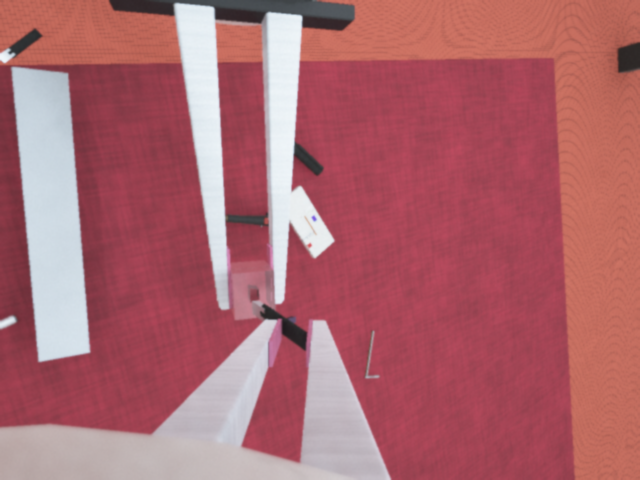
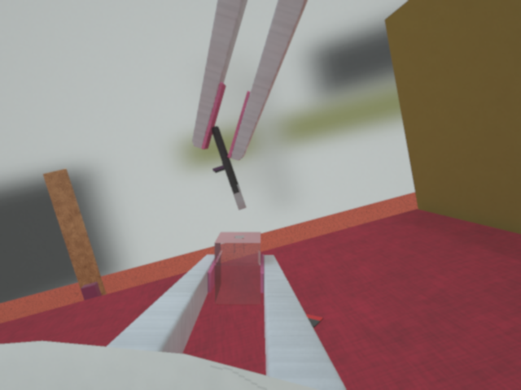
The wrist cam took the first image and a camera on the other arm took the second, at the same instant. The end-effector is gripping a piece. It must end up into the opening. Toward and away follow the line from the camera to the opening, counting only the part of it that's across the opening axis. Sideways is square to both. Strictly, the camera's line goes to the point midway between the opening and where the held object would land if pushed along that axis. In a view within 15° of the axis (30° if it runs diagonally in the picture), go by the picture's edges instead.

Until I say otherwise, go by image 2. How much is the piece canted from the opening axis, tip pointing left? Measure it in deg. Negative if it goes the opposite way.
-19

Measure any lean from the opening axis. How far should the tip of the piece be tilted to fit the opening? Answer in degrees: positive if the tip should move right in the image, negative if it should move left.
-19°

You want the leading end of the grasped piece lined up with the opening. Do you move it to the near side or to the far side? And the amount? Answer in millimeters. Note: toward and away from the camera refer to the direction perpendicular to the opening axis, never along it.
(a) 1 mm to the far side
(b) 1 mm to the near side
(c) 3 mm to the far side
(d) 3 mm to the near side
b

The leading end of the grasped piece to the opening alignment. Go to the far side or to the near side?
Near side

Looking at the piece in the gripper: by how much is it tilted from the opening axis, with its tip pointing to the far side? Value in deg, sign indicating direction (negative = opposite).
-8

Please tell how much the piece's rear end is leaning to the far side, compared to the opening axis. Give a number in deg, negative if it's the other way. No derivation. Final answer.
8
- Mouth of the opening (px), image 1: (254, 295)
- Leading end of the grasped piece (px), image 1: (255, 306)
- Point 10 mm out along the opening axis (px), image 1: (258, 301)
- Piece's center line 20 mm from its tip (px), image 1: (283, 325)
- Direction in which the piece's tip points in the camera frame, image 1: [-0.60, -0.21, 0.78]
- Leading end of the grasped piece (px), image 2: (242, 209)
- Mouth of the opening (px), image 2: (239, 237)
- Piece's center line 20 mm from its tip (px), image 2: (226, 160)
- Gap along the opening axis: 11 mm
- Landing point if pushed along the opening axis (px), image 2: (242, 236)
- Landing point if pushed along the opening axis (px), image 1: (251, 298)
